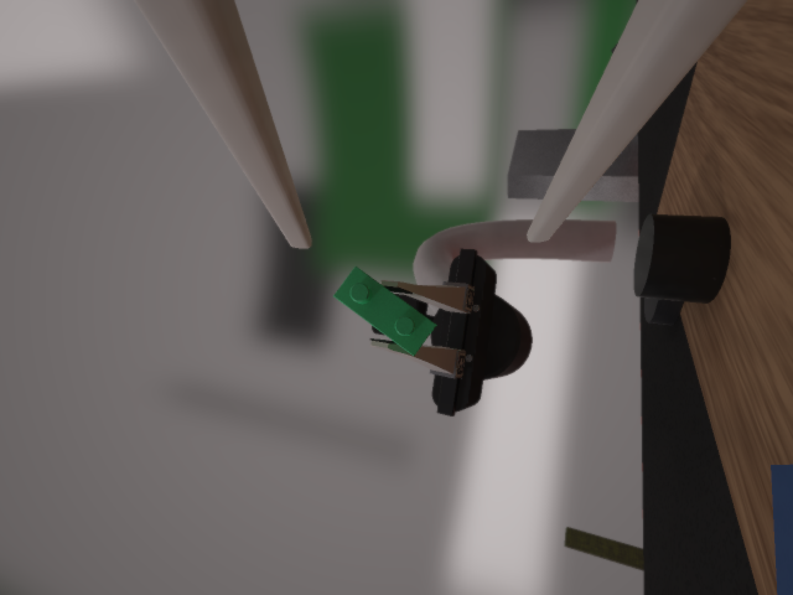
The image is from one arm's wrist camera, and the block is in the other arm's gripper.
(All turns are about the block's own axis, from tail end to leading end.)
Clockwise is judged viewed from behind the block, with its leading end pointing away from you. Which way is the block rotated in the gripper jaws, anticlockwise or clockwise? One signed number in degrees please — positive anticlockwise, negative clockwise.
28

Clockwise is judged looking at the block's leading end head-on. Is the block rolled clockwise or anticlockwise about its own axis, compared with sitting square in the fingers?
clockwise
